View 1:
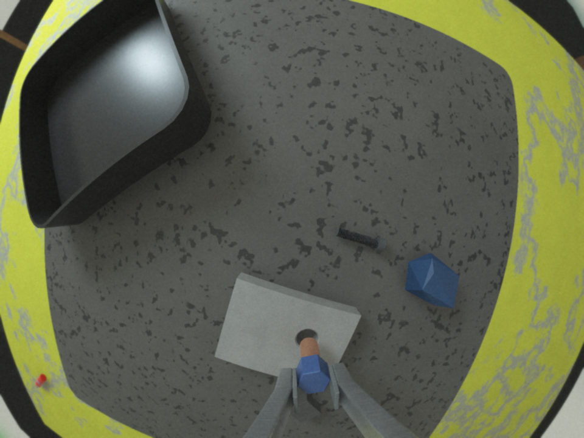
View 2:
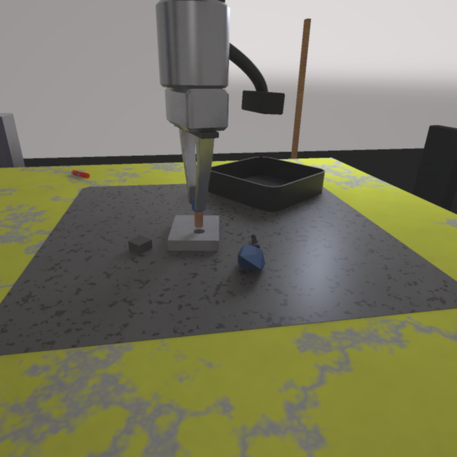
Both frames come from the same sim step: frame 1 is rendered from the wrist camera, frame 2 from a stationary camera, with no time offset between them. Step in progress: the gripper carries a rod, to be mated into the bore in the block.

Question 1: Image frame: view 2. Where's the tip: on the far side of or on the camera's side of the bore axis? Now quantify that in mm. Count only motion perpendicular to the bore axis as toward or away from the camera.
camera's side, 0.4 mm
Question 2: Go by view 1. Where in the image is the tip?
(308, 344)
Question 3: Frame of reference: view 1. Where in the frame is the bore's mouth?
(307, 339)
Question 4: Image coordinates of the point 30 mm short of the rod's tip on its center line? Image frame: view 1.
(312, 374)
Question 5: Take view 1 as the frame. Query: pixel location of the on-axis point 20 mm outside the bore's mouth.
(309, 356)
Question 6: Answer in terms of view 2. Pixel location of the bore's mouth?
(198, 231)
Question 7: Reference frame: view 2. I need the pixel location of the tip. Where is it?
(199, 226)
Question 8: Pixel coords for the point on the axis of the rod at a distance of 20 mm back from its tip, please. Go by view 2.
(198, 211)
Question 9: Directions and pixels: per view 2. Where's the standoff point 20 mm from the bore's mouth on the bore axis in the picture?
(198, 216)
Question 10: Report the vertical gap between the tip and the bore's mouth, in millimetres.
7.0 mm
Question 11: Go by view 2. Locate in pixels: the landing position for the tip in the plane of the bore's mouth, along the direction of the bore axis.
(199, 231)
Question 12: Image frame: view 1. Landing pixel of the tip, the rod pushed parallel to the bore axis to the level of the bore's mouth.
(308, 339)
